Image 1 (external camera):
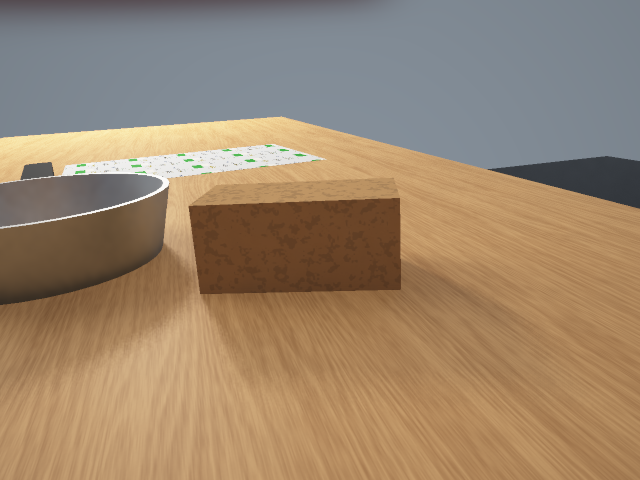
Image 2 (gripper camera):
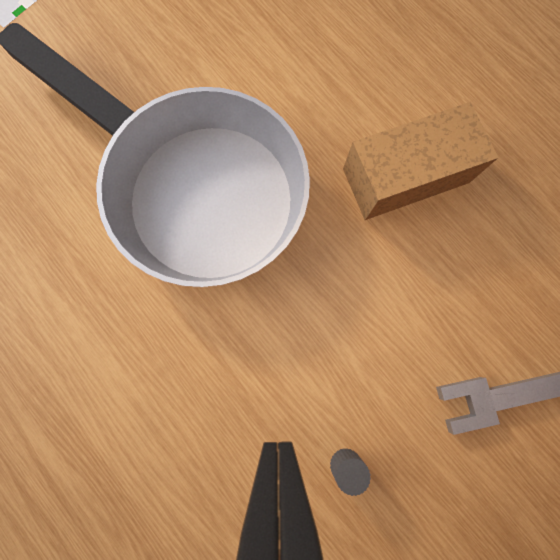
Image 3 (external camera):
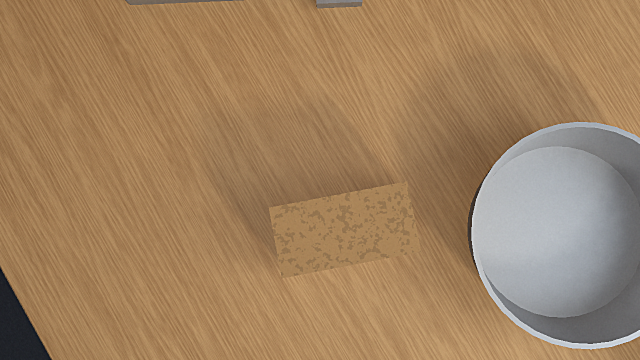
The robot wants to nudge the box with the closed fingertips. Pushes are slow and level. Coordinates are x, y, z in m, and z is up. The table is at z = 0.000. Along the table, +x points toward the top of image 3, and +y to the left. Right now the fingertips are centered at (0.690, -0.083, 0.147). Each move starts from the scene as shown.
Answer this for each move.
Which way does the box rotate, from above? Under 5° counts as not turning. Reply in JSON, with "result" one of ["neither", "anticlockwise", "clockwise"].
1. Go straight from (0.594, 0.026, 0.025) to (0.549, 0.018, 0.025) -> {"result": "clockwise"}
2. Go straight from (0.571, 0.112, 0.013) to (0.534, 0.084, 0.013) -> {"result": "anticlockwise"}
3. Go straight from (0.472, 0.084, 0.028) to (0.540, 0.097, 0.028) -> {"result": "clockwise"}
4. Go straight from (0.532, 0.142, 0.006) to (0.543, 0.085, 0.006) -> {"result": "clockwise"}
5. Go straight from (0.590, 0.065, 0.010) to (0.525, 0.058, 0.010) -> {"result": "anticlockwise"}
